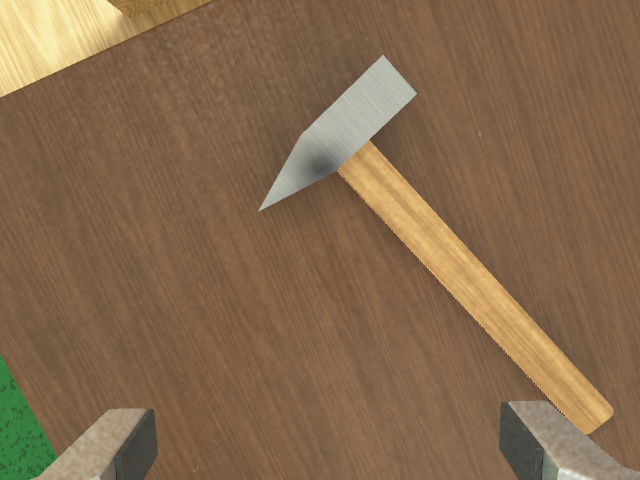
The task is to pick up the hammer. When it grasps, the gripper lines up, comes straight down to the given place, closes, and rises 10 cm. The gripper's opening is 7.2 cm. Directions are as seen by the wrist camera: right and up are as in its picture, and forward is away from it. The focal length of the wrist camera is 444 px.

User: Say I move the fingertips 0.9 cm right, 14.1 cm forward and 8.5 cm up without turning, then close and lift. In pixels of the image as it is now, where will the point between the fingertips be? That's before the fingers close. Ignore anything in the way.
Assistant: (340, 153)

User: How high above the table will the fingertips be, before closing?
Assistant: 2.2 cm

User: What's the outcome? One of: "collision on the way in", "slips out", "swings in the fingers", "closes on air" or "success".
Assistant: success
